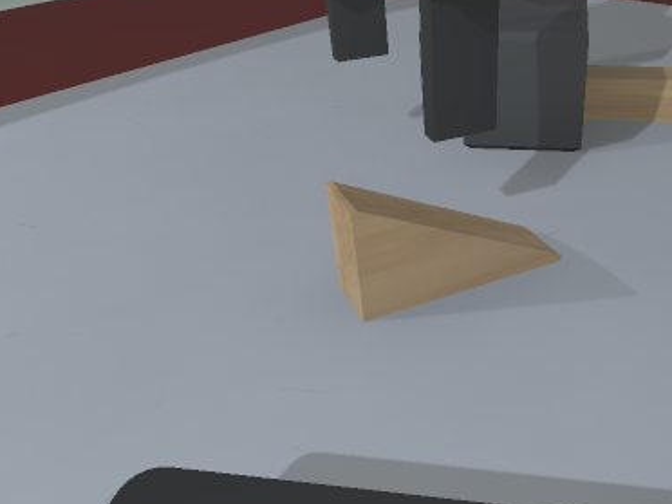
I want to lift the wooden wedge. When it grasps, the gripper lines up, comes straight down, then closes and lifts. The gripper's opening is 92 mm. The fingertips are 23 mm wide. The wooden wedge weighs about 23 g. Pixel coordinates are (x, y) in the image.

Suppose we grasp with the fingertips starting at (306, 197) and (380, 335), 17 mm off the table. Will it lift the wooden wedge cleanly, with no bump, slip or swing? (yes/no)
yes
